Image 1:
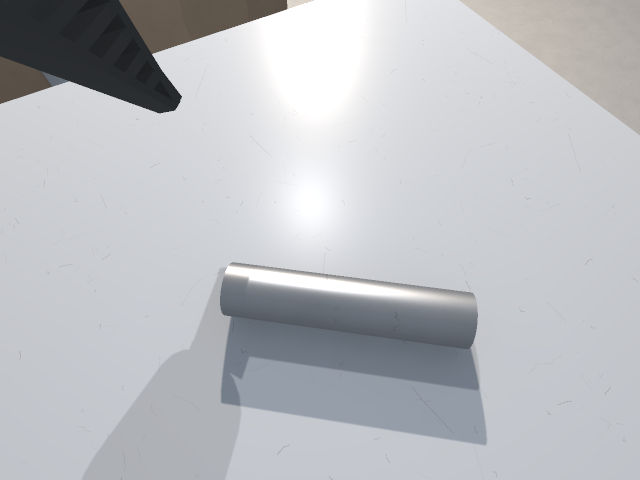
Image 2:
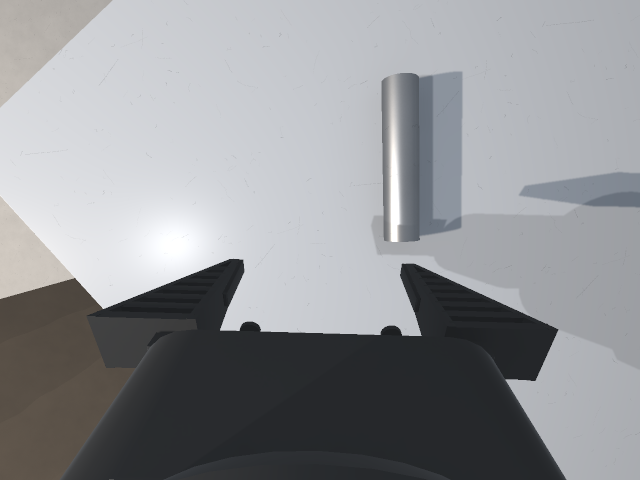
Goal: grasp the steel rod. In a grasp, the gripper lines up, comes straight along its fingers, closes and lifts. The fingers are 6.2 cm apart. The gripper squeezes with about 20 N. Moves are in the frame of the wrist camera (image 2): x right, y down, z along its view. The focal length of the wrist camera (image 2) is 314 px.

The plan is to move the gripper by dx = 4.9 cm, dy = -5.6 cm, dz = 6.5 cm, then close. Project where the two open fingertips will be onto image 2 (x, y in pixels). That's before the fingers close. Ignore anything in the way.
(352, 164) and (454, 167)

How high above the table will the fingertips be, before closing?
2.3 cm

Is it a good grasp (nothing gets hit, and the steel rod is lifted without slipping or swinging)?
No.

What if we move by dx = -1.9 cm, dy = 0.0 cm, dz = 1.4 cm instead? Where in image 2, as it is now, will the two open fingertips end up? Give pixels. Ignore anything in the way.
(209, 262) and (349, 266)

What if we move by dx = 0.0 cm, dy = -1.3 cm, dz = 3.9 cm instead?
(262, 234) and (381, 237)

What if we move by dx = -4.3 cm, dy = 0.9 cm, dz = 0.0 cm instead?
(135, 288) and (291, 292)

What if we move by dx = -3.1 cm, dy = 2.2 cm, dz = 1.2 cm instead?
(178, 313) and (321, 317)

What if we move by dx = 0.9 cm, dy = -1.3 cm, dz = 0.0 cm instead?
(266, 233) and (423, 237)

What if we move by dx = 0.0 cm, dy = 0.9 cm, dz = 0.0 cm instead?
(244, 289) and (400, 293)
